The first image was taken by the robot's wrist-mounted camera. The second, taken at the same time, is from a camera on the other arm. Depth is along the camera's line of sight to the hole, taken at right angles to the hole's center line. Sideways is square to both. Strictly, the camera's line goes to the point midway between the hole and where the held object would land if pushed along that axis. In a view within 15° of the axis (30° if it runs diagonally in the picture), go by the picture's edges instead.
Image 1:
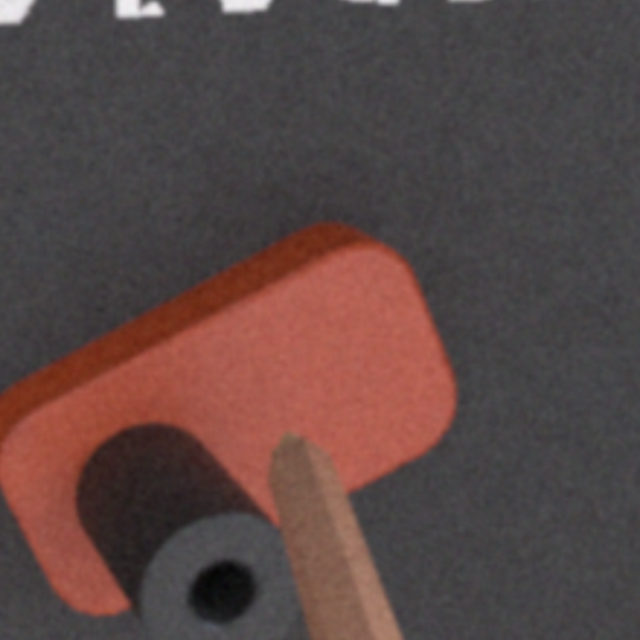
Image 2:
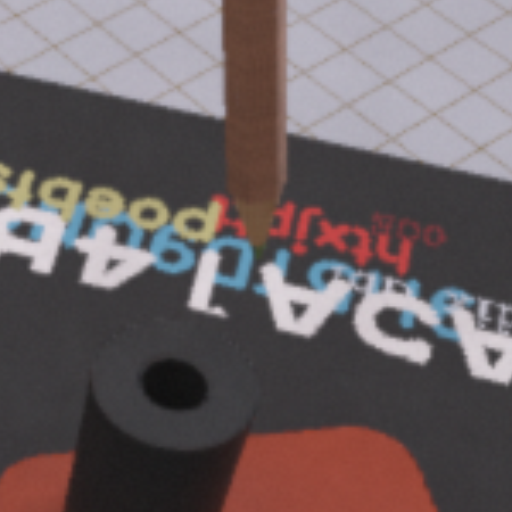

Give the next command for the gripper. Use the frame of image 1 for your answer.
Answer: Swing the held component's back end 12.2° right, pivoting on its leading end. Shift the held component 6 mm left and 24 mm down in the image. Then push it straight in.
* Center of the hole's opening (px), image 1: (224, 595)
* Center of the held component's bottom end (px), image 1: (287, 434)
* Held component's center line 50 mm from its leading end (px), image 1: (330, 565)
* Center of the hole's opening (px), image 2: (175, 381)
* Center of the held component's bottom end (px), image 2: (257, 258)
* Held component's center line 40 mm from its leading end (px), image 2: (254, 43)
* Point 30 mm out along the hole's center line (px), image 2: (213, 239)
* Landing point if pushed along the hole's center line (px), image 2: (253, 273)
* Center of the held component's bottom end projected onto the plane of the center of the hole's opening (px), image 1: (279, 426)
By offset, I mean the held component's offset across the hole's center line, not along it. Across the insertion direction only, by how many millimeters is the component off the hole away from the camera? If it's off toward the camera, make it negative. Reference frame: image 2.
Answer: +24 mm
